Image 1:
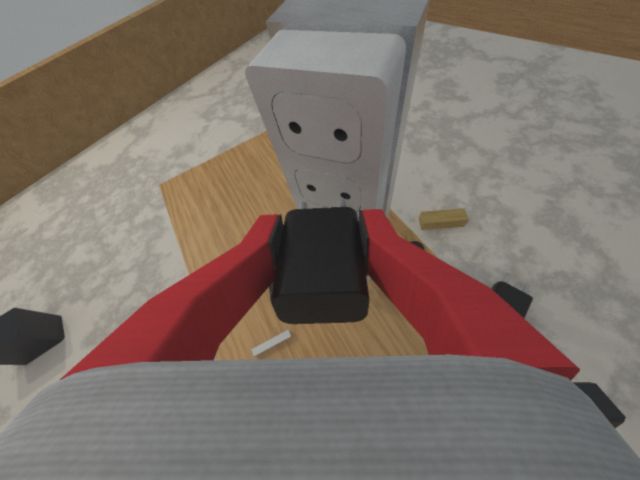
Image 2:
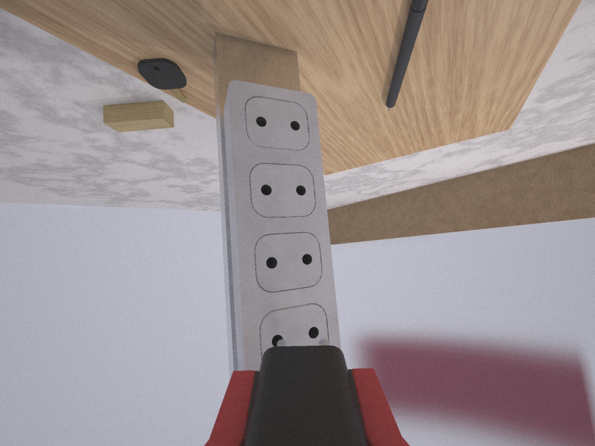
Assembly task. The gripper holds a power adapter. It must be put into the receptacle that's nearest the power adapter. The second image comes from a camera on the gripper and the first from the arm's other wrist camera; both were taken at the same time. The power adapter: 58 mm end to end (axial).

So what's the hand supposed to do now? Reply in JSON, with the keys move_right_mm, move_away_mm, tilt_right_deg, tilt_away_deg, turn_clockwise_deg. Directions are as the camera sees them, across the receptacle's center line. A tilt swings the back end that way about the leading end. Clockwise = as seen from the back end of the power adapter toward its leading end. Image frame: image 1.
{"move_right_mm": 0.2, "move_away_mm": 0.5, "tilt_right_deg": -15, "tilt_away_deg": 25, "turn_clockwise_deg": 0}
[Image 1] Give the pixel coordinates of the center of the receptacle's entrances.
(328, 191)
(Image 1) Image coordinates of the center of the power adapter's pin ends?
(322, 203)
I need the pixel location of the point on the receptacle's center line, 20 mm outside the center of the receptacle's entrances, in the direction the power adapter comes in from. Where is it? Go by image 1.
(313, 223)
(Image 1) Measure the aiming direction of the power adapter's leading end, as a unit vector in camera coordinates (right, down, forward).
[0.00, -0.72, 0.70]
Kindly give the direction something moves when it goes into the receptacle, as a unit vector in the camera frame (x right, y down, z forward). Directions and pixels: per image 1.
[0.36, -0.84, 0.39]
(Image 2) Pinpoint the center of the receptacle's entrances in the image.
(296, 336)
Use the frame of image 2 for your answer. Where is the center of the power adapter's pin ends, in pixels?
(302, 342)
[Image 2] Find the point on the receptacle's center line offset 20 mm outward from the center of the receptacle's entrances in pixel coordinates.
(314, 350)
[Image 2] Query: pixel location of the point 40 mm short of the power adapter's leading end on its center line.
(304, 427)
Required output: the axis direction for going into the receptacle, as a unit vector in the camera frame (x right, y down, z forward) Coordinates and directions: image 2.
[-0.37, 0.14, 0.92]
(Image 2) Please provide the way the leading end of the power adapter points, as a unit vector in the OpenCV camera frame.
[0.01, -0.17, 0.99]
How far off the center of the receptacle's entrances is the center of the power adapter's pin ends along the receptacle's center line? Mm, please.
8 mm
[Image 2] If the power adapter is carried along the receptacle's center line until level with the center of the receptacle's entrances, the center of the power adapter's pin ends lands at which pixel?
(296, 337)
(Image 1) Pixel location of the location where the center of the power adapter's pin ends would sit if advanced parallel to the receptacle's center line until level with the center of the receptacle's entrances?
(327, 191)
